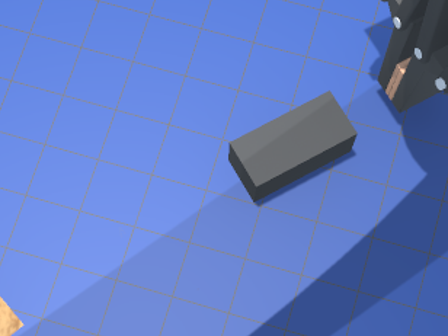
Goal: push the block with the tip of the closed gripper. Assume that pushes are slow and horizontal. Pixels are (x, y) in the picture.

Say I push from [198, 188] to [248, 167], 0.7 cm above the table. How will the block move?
It slides along with almost no turn.
